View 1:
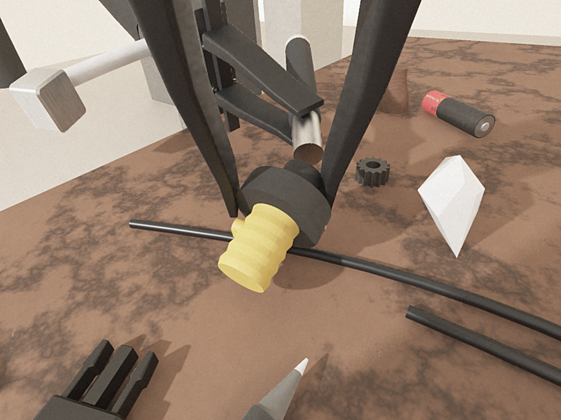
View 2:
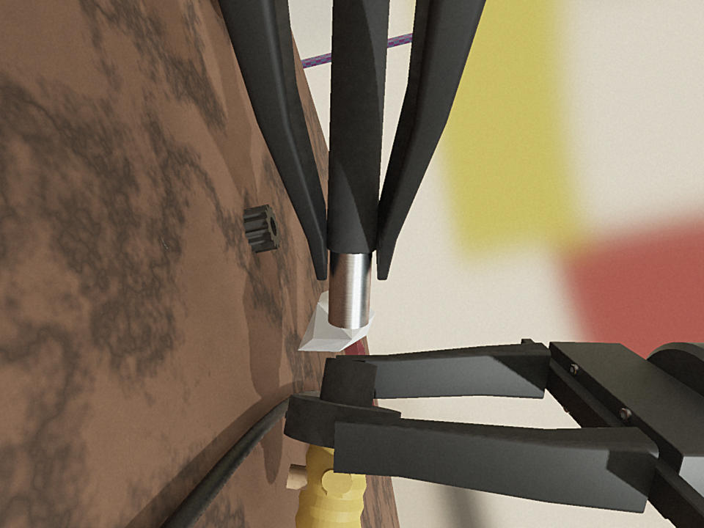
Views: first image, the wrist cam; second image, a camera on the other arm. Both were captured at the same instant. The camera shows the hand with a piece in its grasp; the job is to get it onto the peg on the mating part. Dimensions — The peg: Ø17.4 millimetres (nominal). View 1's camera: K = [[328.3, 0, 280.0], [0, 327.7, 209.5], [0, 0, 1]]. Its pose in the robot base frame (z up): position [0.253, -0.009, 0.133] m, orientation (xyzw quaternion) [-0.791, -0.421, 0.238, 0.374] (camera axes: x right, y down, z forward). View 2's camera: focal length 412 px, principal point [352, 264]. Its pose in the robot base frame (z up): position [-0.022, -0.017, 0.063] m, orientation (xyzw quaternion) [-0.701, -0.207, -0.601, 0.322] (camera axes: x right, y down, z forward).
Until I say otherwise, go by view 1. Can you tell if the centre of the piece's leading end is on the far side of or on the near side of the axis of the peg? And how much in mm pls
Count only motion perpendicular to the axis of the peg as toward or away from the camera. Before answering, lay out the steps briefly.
View 1: leading end at [304, 174], peg at [308, 154]
View 2: leading end at [351, 361], peg at [348, 320]
Let g be the gap along the axis, d the offset away from view 1's camera, and s the offset to the right in view 1
s ≈ -3.4 mm
In view 1 it looks 9.7 mm out along the axis: 0.68 g + 0.73 d + 0.01 s = 9.7
In view 2 it looks 17.0 mm out along the axis: 0.93 g - 0.03 d - 0.37 s = 17.0
Solving: g = 16.9 mm, d = -2.4 mm
Answer: Near side, 2.4 mm
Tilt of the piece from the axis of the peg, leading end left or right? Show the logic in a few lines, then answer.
Leading end at [304, 174]
50 mm back along its center line: [256, 252]
If it were straight, that would be at [310, 256]
The difference has a component of 55.2 px left
At about 2.22 px/mm, that's 55.2 / 2.22 = 24.9 mm
Its rear end leans asin(24.9 / 50) = 30° that way, so its leading end points right
Answer: Right
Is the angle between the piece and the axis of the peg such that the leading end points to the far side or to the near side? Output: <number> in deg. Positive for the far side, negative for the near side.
-5
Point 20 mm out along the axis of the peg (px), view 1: [311, 180]
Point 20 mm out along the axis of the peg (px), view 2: [346, 364]
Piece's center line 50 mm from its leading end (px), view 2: [332, 491]
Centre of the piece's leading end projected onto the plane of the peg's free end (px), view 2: [353, 324]
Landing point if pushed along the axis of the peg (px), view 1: [302, 152]
